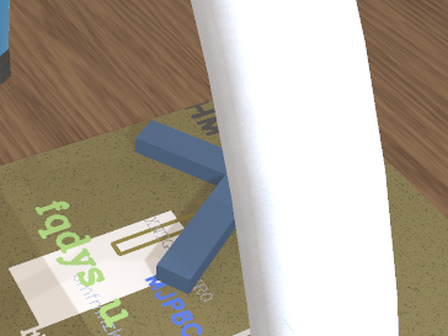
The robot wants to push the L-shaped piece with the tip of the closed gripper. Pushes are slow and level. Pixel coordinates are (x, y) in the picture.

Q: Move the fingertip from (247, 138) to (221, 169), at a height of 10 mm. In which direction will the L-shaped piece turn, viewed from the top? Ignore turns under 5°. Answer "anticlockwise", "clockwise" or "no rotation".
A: no rotation
